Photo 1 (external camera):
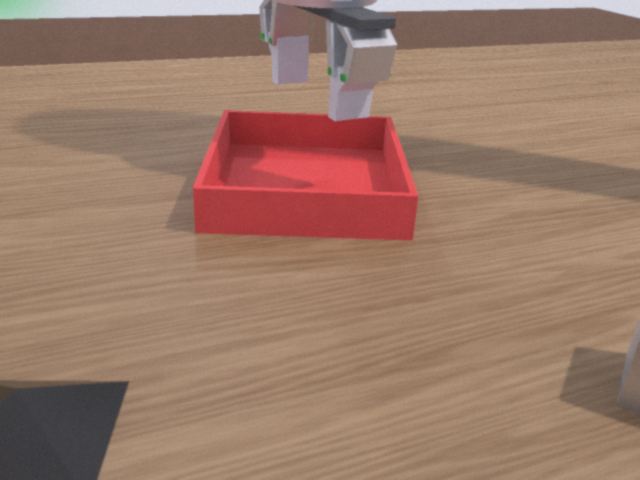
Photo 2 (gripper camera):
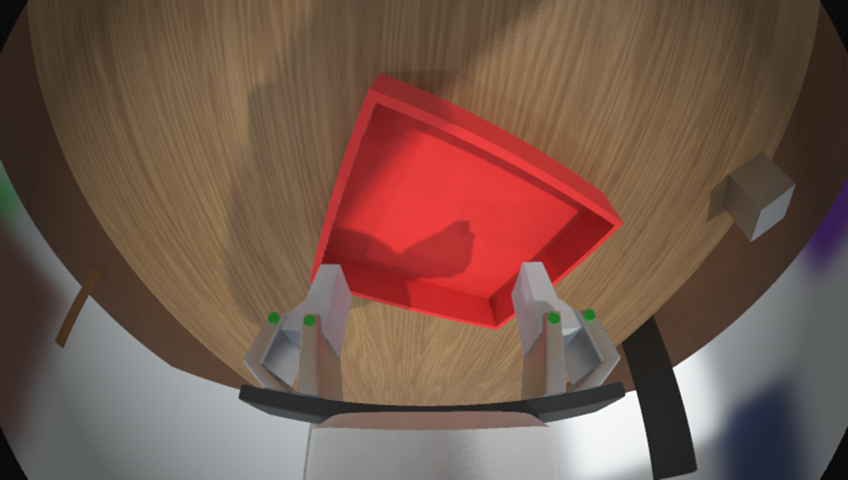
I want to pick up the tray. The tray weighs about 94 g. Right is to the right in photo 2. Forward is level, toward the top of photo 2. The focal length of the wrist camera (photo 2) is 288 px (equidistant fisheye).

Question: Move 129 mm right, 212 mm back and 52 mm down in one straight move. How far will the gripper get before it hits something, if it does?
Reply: About 223 mm
